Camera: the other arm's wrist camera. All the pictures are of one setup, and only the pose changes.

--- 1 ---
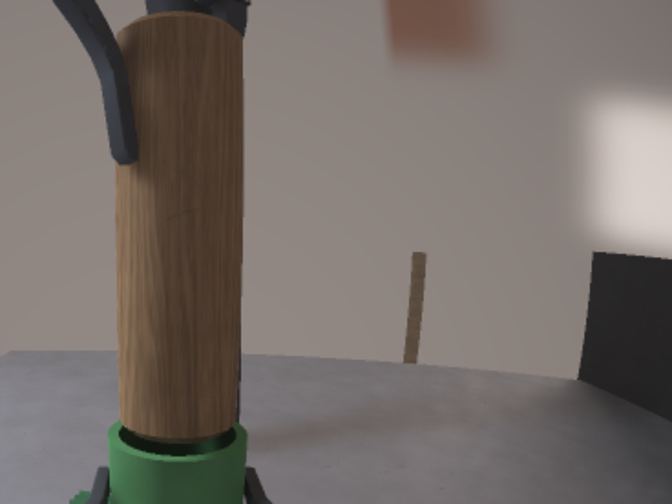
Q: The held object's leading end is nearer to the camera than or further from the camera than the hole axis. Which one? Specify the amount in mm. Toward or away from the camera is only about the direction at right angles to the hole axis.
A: 0.0 mm

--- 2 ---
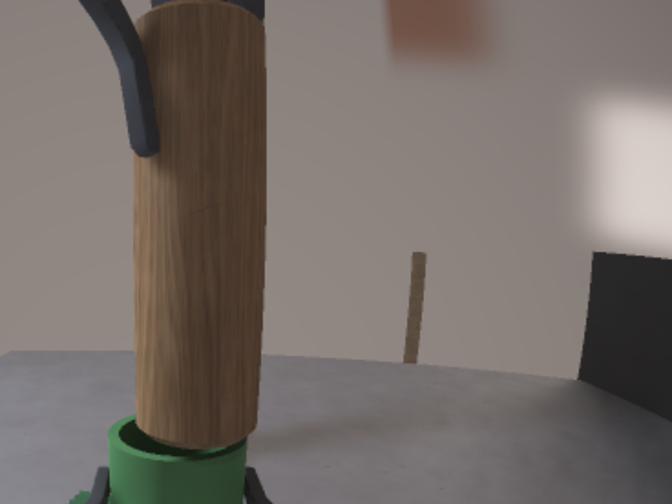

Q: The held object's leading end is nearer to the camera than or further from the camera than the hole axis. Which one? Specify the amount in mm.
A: Nearer, 4.3 mm

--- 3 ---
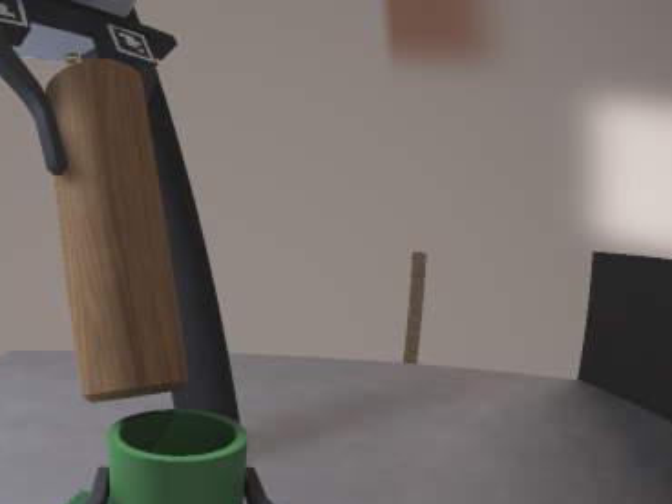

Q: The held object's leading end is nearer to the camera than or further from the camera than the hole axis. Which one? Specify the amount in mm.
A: Further, 10.3 mm

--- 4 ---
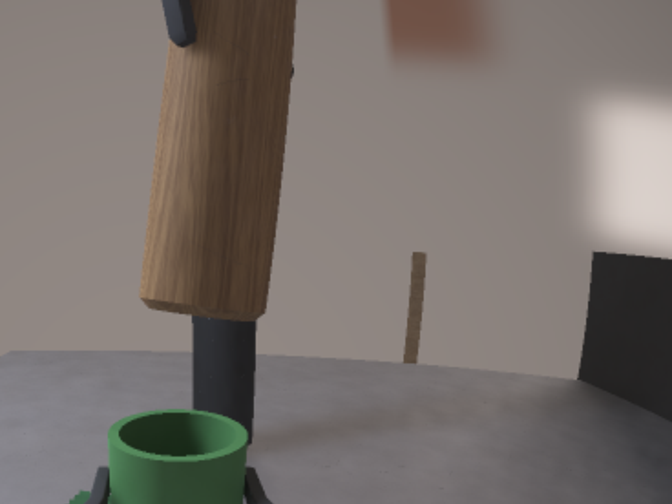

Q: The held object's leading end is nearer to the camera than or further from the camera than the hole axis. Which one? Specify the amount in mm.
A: Nearer, 2.8 mm

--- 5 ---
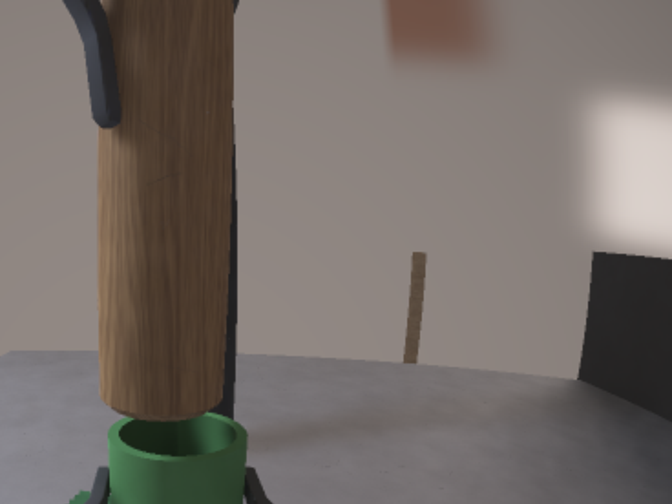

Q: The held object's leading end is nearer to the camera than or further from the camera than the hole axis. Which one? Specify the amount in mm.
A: Nearer, 3.7 mm

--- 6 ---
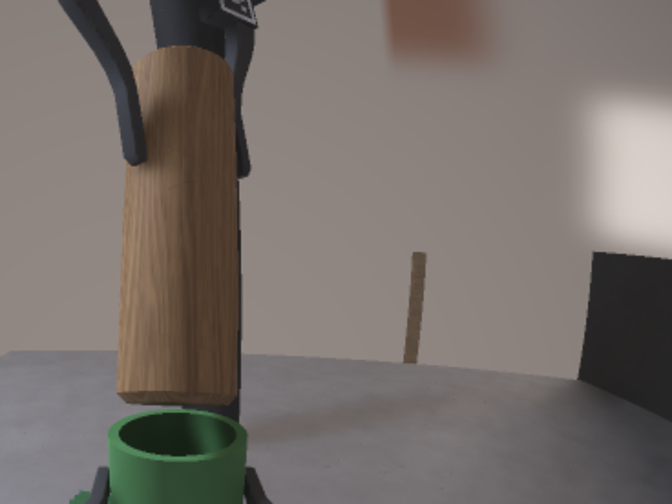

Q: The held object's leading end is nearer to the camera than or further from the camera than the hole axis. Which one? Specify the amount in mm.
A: Nearer, 2.2 mm

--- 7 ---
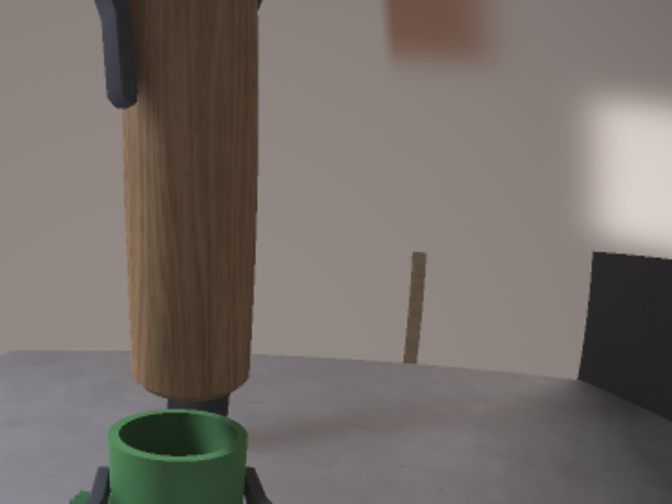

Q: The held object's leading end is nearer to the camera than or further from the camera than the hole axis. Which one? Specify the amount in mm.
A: Further, 2.5 mm

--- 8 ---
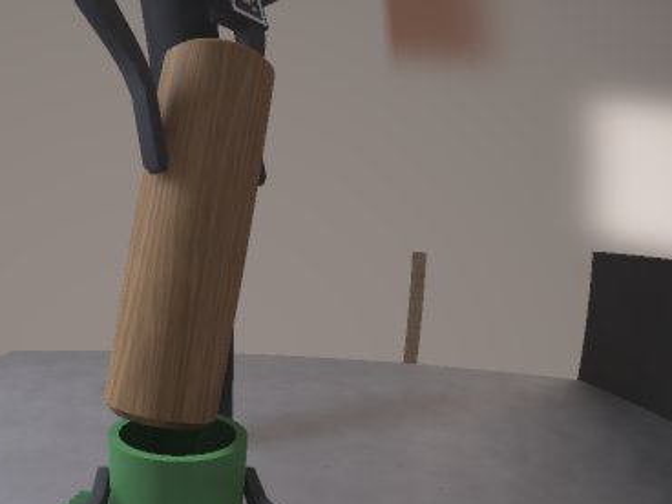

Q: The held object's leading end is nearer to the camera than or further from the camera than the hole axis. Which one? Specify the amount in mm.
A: Further, 3.1 mm
